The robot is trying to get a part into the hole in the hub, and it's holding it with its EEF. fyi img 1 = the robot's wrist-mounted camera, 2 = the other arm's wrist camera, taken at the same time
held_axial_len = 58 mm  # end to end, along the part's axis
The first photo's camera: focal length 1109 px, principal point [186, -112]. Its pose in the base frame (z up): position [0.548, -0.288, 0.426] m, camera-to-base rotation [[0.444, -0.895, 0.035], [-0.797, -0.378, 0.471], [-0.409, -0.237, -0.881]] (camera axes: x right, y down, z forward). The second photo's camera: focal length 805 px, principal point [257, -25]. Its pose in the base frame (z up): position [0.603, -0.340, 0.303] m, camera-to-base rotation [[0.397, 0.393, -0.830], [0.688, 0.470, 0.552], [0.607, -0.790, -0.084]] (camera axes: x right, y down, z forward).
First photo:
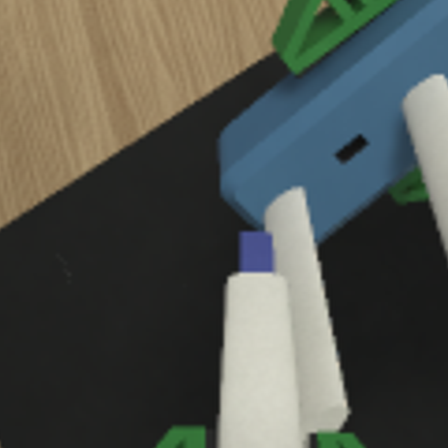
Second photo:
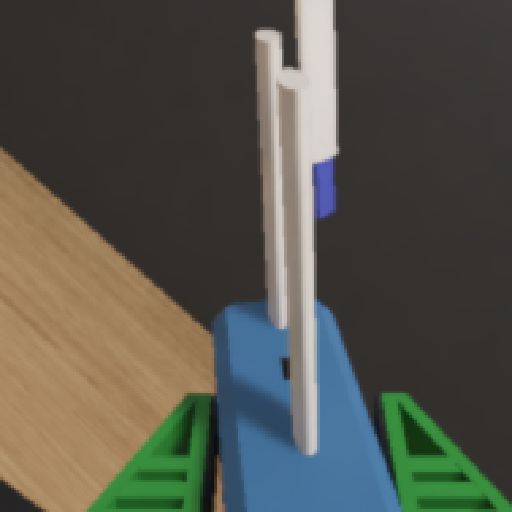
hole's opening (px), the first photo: [351, 148]
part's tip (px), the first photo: [256, 236]
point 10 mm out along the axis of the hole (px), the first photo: [360, 183]
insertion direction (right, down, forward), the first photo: [0.01, -0.30, 0.95]
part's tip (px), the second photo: [323, 214]
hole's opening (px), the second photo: [289, 367]
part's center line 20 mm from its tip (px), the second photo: [318, 96]
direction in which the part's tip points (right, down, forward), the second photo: [0.04, 1.00, 0.06]
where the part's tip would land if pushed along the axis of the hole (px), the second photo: [326, 312]
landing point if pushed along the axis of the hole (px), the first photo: [251, 171]

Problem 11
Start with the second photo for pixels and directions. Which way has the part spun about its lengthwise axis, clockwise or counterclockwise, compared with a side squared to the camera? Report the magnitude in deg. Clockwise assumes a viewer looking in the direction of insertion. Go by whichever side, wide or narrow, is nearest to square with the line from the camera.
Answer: Can't tell exactly from this view: probably between 63 degrees clockwise and 29 degrees clockwise. I'd look again from closer, or from another side.

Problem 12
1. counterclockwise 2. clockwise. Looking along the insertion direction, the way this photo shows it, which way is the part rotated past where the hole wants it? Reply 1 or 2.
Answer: 2

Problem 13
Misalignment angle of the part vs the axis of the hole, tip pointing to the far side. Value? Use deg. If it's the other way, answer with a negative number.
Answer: -3

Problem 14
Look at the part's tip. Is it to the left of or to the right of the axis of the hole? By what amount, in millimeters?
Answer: 6.1 mm right

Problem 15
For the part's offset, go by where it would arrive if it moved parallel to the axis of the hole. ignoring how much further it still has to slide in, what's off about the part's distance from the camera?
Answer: it's too far

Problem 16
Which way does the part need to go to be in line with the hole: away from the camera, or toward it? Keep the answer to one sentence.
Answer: It needs to go toward the camera.

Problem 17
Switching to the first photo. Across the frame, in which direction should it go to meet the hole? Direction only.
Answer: right

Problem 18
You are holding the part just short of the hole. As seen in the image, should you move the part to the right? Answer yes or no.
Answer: Yes
